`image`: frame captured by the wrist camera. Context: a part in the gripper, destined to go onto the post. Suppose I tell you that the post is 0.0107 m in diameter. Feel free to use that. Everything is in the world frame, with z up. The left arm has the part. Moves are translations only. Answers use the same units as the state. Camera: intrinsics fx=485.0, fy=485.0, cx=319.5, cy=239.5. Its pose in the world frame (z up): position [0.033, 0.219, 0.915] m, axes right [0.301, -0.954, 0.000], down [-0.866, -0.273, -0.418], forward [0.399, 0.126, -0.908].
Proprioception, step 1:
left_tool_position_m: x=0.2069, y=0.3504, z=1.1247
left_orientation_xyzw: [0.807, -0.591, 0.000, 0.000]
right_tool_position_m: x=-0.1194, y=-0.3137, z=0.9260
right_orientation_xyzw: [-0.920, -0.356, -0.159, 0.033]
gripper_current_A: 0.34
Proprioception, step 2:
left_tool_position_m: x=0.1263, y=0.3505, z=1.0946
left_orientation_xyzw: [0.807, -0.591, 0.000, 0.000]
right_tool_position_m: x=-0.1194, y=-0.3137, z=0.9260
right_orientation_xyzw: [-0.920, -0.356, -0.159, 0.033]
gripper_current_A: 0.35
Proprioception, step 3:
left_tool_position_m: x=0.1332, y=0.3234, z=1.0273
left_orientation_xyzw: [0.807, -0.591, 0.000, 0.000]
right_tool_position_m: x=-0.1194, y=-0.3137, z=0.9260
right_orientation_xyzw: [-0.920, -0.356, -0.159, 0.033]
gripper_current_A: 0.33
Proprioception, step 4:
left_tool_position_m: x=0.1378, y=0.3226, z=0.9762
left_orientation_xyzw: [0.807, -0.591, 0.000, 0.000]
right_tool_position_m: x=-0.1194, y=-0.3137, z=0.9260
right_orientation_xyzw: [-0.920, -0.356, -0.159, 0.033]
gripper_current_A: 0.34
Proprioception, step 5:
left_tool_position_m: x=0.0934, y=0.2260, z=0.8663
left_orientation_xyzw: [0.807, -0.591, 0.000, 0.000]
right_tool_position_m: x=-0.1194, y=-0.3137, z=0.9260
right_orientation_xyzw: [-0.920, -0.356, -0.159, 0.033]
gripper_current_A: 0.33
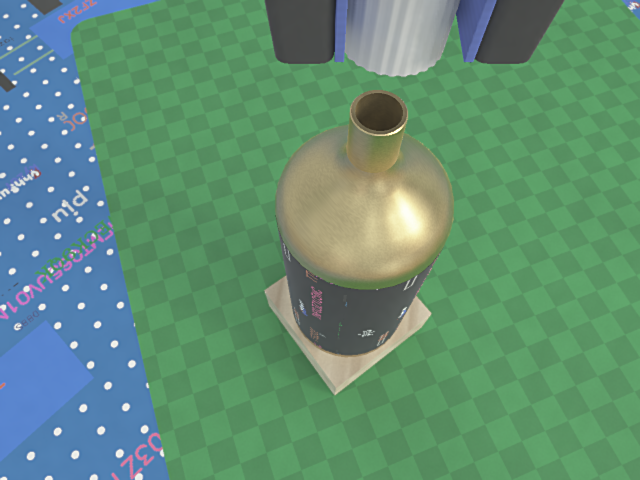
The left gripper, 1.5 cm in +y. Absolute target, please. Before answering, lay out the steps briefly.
Now at x=0.0934, y=0.2260, z=0.8663
Move by x=0.0000, y=0.0150, z=0.0000
x: 0.0934 + 0.0000 = 0.0934
y: 0.2260 + 0.0150 = 0.2410
z: 0.8663 + 0.0000 = 0.8663
So: x=0.0934, y=0.2410, z=0.8663
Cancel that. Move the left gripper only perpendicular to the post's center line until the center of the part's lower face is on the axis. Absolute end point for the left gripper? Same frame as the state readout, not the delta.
x=0.0932, y=0.2259, z=0.8663
